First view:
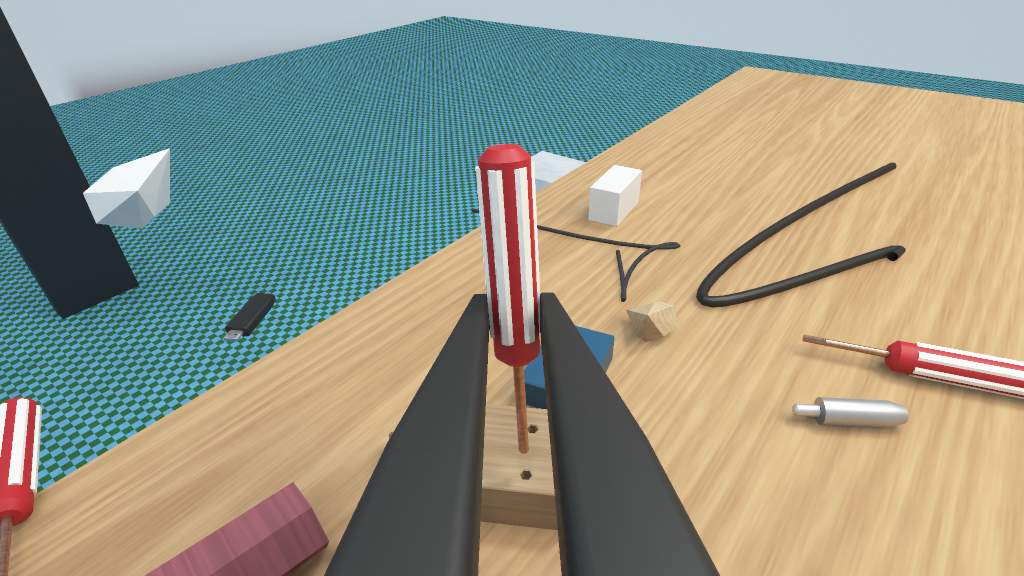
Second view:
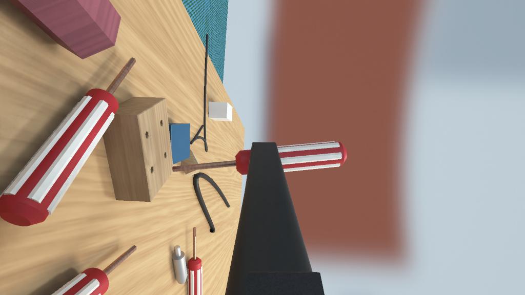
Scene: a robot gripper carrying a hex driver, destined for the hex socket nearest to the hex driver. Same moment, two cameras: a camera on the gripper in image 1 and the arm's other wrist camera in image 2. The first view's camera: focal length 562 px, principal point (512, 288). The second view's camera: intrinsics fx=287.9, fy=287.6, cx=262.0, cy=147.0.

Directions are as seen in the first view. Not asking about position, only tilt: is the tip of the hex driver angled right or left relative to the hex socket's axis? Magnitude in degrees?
2° right

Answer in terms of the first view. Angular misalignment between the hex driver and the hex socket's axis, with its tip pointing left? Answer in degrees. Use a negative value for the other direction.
-2

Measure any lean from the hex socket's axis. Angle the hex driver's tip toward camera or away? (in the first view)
away

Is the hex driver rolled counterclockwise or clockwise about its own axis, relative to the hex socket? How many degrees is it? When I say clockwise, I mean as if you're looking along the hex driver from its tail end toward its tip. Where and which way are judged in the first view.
Hard to tell from this view: probably between 8° clockwise and 21° counterclockwise. I'd look again from closer, or from another side.
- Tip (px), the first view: (523, 450)
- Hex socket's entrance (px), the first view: (525, 474)
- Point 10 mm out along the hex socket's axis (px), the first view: (525, 457)
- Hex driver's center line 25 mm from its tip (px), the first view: (520, 392)
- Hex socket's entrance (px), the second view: (152, 169)
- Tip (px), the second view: (172, 169)
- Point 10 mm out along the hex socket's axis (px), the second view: (168, 170)
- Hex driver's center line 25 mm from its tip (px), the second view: (214, 165)
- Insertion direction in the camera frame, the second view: [-1.00, -0.04, 0.04]
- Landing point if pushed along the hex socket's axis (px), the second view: (152, 168)
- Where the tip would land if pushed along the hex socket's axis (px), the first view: (524, 472)
